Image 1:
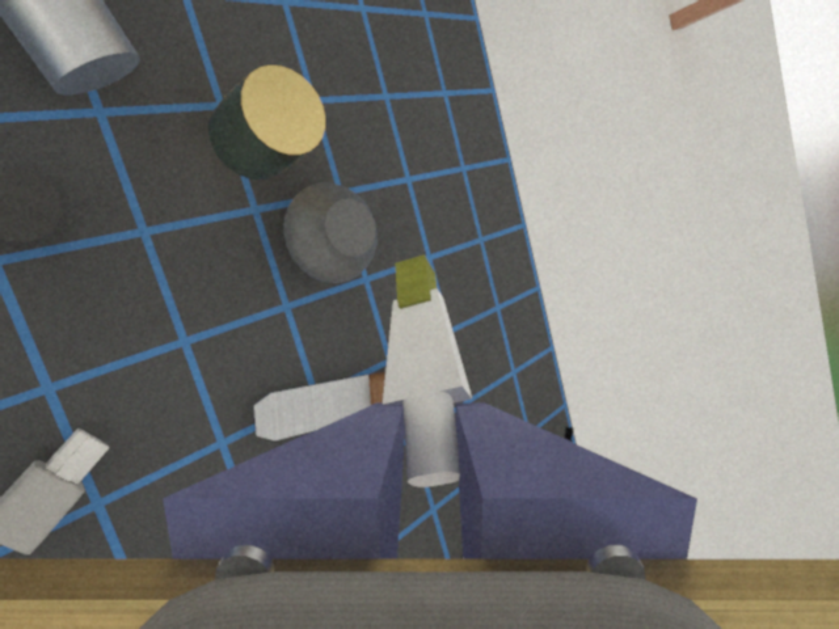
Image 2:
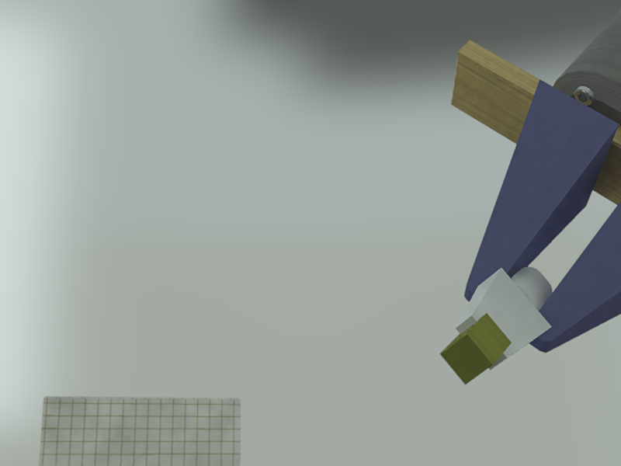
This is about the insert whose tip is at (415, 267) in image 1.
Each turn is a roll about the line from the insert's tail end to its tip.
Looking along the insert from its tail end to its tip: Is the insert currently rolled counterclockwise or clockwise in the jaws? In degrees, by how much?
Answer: 19 deg counterclockwise

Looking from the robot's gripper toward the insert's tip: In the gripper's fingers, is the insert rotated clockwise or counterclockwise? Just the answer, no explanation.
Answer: counterclockwise

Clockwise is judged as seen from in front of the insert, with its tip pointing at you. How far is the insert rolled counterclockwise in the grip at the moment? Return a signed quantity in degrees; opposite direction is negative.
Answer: -19
